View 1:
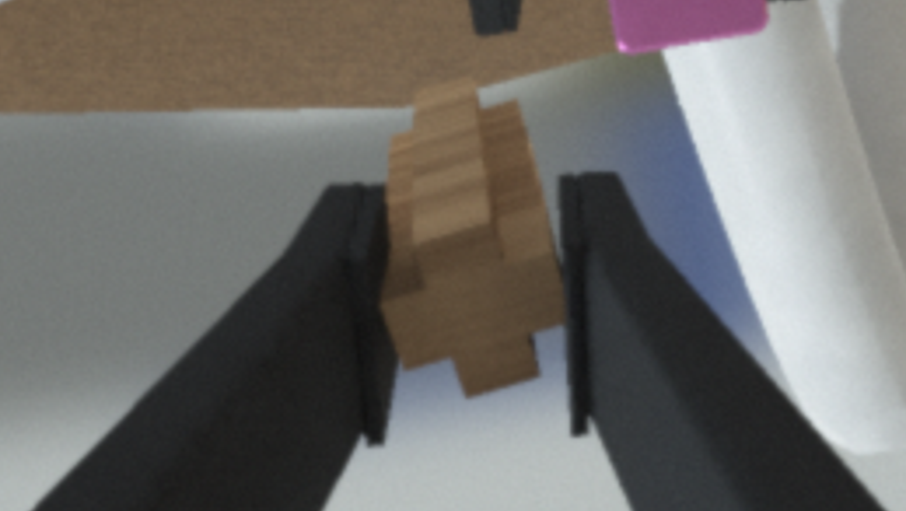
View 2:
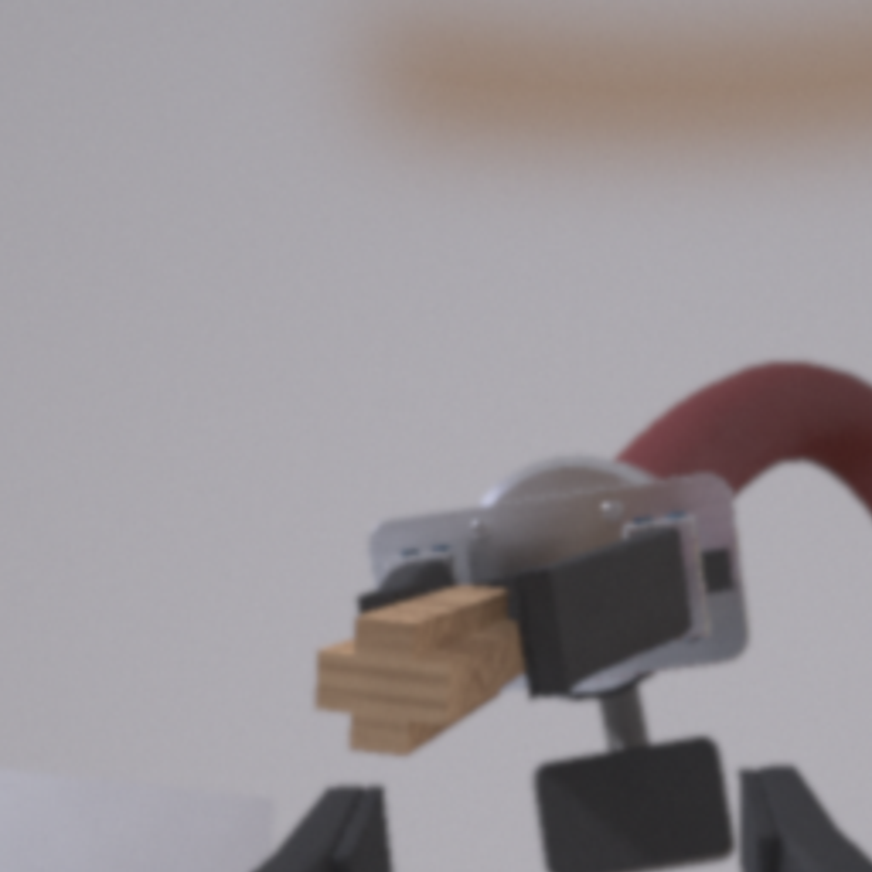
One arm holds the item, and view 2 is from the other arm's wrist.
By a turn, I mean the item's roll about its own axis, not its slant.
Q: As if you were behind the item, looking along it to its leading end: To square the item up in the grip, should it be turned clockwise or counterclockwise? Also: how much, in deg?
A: 13.4° clockwise
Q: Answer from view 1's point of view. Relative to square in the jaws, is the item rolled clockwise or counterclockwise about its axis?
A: Counterclockwise
